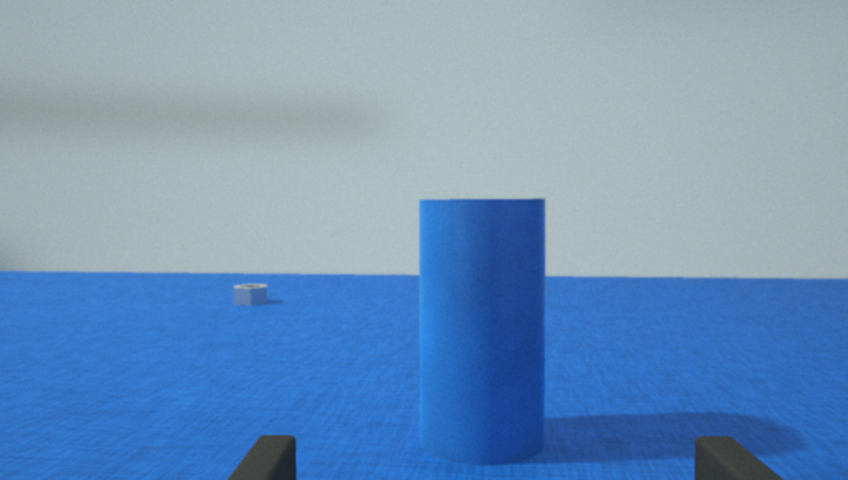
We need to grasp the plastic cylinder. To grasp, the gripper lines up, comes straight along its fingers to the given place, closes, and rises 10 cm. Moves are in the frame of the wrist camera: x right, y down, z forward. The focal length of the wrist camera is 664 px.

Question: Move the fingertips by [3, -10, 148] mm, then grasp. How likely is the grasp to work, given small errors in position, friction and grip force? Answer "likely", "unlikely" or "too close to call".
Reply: likely
